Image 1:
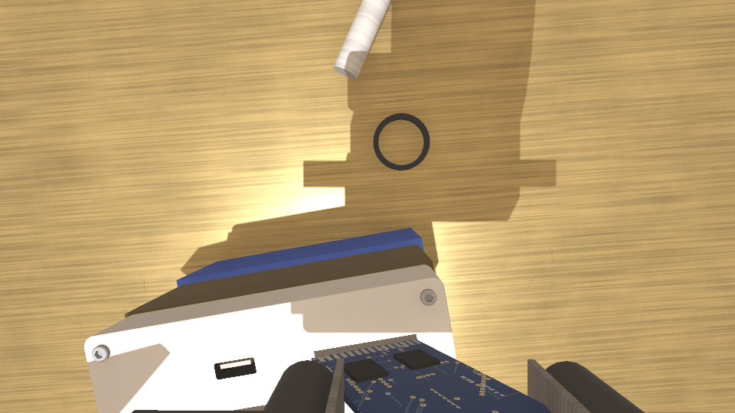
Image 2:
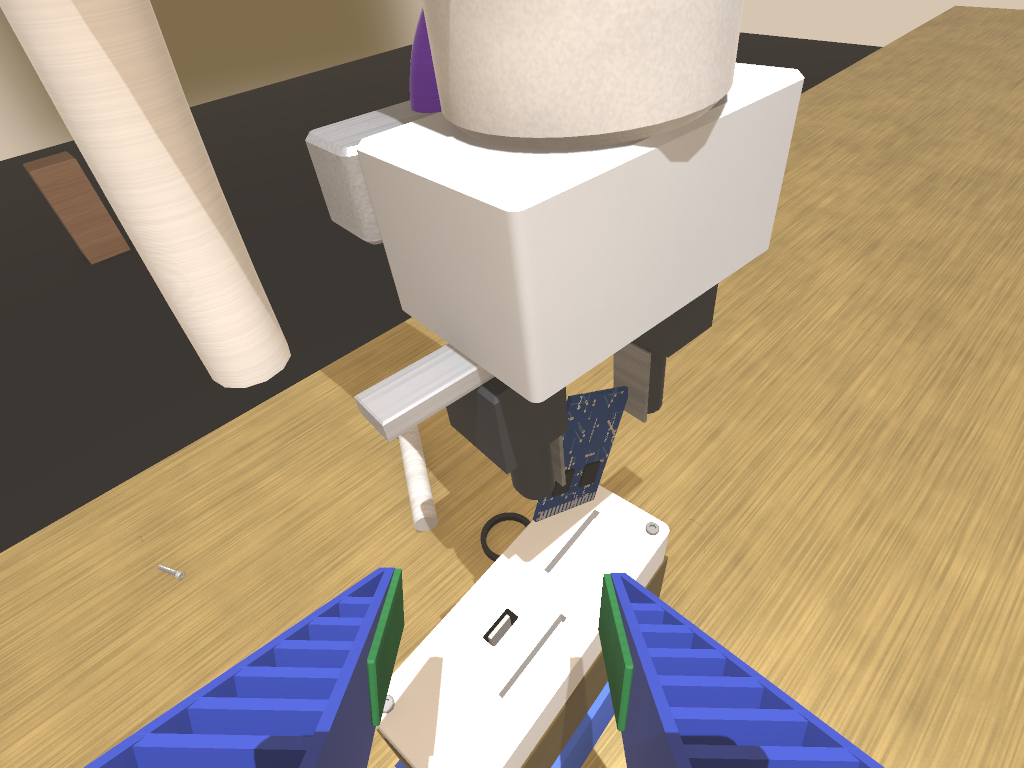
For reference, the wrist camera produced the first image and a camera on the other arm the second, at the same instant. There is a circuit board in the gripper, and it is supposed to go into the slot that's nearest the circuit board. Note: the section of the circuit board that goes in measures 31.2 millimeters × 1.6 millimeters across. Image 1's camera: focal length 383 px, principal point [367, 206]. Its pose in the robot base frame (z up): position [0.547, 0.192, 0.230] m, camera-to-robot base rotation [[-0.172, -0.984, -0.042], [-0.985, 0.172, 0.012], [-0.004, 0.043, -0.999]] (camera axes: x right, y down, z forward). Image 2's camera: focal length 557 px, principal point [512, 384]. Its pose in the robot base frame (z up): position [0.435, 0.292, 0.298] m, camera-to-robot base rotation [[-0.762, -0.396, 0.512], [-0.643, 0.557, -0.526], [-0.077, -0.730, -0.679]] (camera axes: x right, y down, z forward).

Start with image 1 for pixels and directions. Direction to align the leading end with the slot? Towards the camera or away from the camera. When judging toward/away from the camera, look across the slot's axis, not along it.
Away
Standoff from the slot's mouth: 14.2 mm
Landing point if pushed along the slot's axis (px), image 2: [565, 531]
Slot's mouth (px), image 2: [573, 540]
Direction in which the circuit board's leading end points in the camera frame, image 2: [-0.22, 0.90, 0.38]
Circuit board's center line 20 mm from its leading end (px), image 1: [405, 378]
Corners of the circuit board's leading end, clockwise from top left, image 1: [310, 357], [415, 338], [415, 344], [311, 364]
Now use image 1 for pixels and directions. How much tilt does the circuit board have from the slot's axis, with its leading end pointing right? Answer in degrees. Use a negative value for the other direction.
-26
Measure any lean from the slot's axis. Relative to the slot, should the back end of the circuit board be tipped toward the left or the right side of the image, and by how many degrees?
Toward the left side, 26 degrees
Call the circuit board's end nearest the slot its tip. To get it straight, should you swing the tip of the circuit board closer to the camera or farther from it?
closer
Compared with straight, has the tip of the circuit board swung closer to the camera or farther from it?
farther
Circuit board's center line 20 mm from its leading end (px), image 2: [579, 462]
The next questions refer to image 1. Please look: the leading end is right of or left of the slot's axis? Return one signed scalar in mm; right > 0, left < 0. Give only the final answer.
0.3
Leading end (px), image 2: [564, 509]
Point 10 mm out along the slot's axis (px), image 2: [573, 525]
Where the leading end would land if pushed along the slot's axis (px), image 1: [367, 331]
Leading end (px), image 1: [366, 350]
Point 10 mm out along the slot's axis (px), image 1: [365, 360]
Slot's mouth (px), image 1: [365, 346]
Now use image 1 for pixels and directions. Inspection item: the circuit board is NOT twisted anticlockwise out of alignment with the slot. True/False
True
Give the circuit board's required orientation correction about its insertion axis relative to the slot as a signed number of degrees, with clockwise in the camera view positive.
-10°
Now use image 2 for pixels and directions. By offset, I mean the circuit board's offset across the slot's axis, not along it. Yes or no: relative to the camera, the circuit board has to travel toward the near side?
Yes
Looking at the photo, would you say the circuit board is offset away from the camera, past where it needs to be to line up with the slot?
Yes
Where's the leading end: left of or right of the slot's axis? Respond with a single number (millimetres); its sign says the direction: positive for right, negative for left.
-2.9
